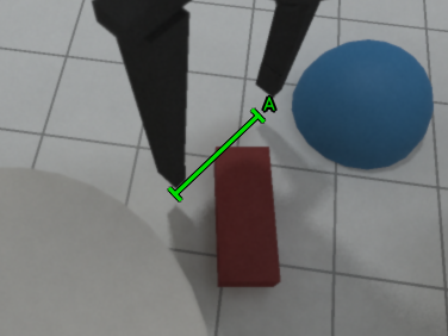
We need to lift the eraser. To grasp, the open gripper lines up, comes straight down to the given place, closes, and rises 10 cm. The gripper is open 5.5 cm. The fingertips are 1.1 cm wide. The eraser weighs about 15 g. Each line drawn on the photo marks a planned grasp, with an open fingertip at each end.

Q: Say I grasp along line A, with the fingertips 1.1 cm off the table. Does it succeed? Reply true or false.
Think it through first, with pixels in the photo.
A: Open fingertips: [175, 194] and [258, 115]
Way in: clear.
The fingers overlap it by 0.2 cm from their tips.
They meet a corner or a slope.
That's too steep for friction to hold.
Answer: false
